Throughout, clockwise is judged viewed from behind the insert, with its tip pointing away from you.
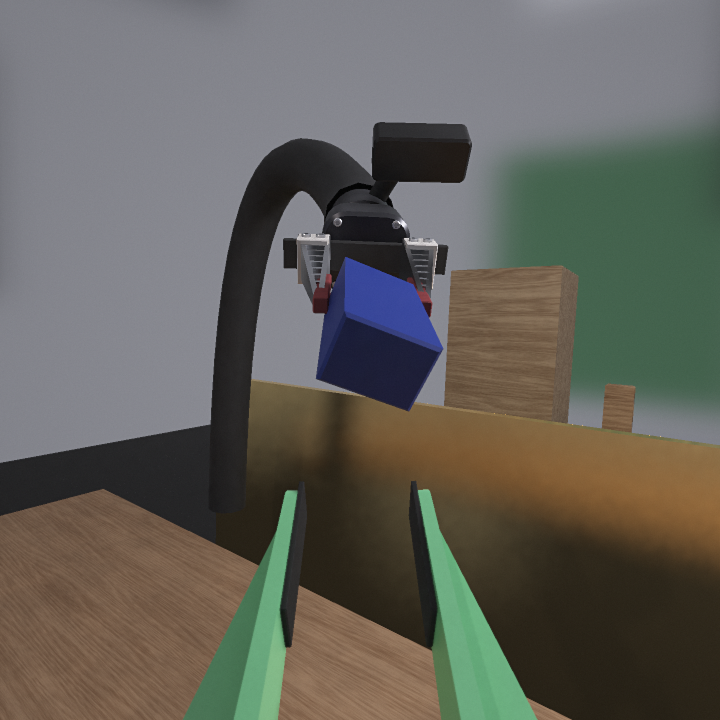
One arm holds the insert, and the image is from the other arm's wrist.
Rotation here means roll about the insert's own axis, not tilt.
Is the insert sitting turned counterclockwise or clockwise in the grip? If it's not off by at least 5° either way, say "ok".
Counterclockwise
